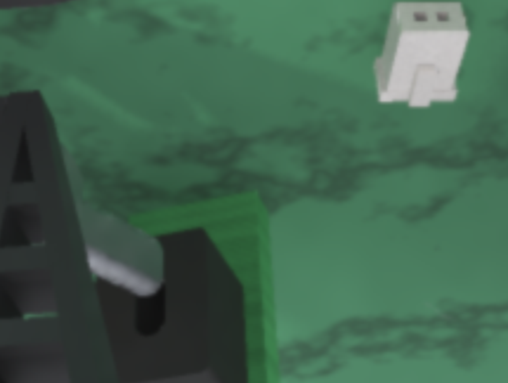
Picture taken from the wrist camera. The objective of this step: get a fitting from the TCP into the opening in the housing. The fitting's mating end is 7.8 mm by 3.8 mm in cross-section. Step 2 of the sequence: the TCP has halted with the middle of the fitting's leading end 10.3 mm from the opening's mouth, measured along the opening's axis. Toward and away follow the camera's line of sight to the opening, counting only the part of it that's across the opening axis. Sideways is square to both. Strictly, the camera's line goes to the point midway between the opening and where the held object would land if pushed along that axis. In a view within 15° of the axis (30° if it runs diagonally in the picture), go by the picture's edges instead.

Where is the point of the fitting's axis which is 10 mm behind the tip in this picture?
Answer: (98, 241)
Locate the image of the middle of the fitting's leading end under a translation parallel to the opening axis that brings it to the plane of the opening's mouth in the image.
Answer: (179, 301)
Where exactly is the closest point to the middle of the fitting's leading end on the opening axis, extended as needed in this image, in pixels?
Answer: (121, 273)
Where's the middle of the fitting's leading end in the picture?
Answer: (153, 269)
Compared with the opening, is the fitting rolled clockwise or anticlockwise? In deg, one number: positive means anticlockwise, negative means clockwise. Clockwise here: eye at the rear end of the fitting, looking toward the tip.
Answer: -1
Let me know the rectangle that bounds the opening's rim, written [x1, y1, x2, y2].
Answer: [135, 276, 164, 334]
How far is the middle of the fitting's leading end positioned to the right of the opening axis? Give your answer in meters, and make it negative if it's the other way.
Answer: +0.0033
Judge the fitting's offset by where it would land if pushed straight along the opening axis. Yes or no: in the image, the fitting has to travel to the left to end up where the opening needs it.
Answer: Yes
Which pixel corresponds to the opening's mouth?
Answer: (149, 305)
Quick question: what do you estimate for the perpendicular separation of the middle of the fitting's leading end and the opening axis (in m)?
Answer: 0.0043 m
